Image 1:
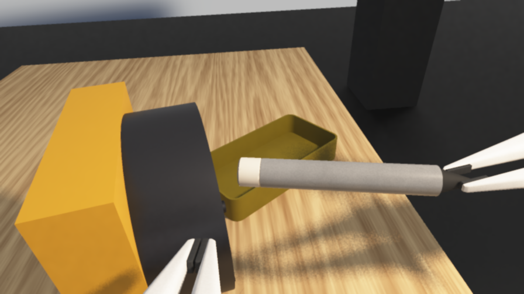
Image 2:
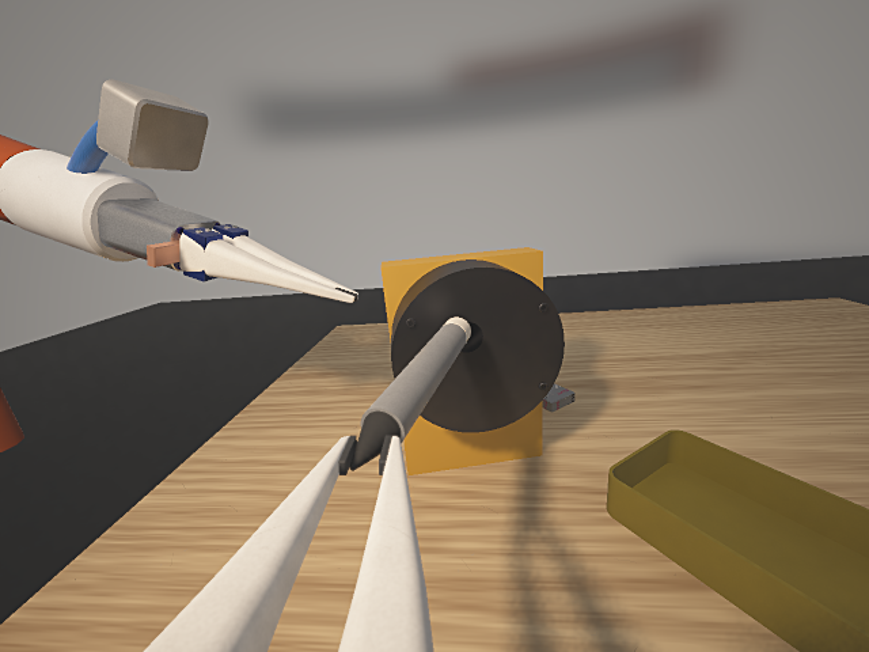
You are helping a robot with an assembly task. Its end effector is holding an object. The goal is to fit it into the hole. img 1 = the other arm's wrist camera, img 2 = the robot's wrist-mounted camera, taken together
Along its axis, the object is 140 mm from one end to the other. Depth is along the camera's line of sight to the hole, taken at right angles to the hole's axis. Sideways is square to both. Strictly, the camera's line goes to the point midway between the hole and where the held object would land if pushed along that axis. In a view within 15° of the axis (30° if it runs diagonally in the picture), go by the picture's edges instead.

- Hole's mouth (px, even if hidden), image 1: [211, 184]
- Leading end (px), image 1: [239, 171]
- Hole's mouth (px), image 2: [467, 337]
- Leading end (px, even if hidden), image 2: [457, 329]
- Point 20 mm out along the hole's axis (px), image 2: [473, 347]
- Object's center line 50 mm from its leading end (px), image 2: [435, 359]
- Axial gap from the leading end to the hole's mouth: 17.5 mm
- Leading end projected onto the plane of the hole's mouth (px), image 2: [453, 322]
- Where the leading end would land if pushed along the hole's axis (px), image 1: [212, 177]

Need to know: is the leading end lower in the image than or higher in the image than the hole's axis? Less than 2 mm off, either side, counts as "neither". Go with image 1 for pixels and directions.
Higher

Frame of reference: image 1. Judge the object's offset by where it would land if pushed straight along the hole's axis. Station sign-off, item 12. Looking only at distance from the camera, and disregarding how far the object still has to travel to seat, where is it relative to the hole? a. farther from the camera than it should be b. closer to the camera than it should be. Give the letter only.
b

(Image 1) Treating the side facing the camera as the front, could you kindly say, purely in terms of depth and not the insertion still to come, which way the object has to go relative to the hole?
Toward the back

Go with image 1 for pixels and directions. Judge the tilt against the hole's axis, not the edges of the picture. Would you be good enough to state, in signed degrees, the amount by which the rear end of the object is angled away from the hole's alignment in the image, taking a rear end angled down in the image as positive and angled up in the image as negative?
+15°

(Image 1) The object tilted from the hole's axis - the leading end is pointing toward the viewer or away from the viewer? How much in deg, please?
Away, 19 deg

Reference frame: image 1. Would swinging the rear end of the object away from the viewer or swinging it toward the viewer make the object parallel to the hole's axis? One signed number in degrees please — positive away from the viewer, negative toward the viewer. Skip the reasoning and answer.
+19
